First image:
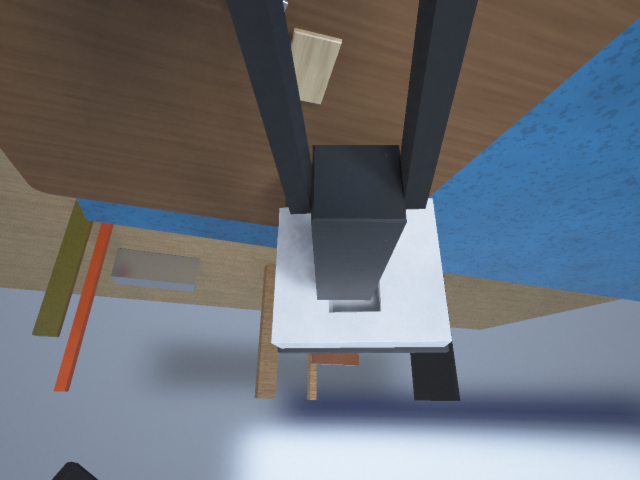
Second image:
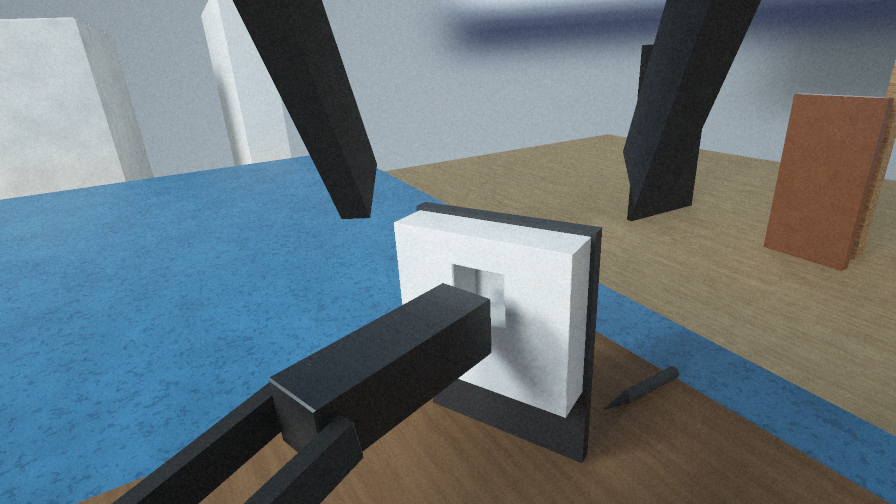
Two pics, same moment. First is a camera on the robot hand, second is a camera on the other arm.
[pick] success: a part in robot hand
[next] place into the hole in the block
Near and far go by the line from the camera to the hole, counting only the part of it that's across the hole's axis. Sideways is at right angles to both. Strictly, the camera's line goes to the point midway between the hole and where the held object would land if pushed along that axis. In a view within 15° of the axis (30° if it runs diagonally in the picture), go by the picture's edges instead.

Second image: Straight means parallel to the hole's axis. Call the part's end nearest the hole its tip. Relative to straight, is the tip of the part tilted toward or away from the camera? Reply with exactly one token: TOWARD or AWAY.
TOWARD
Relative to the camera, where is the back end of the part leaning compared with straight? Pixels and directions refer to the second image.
Away from the camera
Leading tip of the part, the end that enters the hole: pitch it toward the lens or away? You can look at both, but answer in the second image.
Away
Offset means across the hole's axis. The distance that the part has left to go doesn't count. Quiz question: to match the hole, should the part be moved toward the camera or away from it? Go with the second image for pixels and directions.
Away from it
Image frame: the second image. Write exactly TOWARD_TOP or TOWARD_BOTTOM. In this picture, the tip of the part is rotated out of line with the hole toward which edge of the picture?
TOWARD_BOTTOM
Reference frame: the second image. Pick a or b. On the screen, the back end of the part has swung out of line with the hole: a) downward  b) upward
b
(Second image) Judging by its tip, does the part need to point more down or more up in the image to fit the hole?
up
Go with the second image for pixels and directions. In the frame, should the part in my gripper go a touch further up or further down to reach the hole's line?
up
